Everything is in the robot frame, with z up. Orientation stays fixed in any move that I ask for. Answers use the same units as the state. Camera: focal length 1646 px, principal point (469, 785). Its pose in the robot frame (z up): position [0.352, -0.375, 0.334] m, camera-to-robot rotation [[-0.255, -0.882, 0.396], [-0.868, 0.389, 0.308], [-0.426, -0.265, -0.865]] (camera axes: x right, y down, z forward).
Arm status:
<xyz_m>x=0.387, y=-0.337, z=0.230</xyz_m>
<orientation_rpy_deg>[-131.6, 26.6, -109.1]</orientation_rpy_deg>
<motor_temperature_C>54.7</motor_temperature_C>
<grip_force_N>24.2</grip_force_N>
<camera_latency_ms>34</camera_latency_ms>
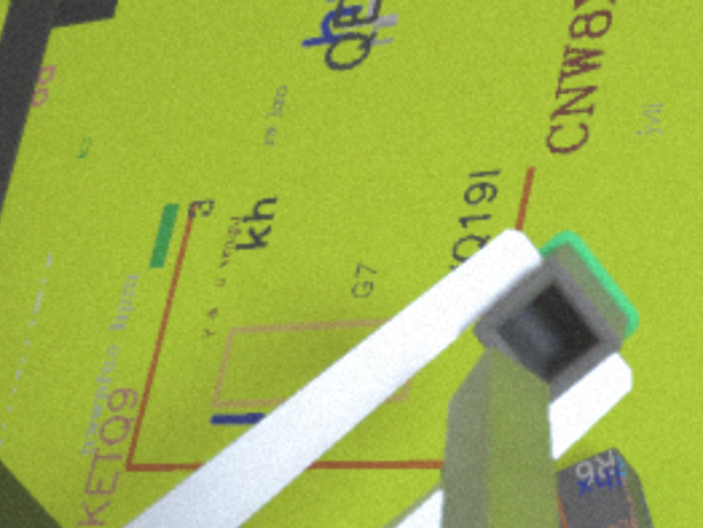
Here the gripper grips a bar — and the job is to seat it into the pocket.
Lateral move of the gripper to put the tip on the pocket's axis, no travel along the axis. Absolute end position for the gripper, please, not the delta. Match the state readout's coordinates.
x=0.388, y=-0.342, z=0.231
